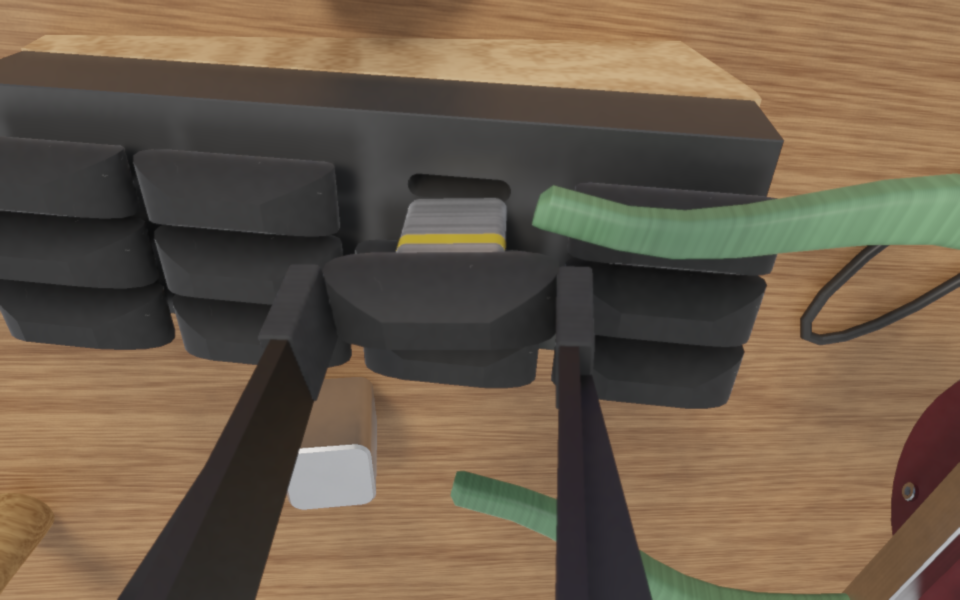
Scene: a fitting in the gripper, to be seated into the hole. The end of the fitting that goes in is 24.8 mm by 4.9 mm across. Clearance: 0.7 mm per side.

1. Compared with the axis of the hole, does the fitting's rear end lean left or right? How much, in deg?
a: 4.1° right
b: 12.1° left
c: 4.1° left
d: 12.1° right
a
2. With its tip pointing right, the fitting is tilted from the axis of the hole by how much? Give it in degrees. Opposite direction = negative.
-4.1
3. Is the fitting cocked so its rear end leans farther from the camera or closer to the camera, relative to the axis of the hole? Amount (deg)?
Farther, 2.6°
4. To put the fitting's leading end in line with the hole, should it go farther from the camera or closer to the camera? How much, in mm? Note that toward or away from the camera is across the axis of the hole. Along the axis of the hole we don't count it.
Closer, 4.6 mm
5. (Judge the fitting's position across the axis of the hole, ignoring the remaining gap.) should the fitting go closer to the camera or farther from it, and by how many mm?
closer to the camera, 4.6 mm
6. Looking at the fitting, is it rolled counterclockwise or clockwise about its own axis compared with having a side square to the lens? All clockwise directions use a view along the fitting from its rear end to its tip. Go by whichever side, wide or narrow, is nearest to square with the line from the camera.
Counterclockwise
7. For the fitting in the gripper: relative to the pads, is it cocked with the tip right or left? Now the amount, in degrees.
Left, 2.9°
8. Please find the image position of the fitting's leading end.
[457, 206]
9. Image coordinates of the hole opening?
[459, 188]
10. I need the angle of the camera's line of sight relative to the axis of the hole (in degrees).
25.8°
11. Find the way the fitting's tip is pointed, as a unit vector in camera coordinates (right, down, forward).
[0.06, -0.61, 0.79]
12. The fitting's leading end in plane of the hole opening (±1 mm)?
Yes
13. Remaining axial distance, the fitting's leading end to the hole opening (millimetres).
0.8 mm
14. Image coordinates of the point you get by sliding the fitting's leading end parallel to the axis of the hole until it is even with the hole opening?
[458, 205]
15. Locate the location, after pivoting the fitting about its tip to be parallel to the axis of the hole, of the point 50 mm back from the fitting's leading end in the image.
[422, 322]
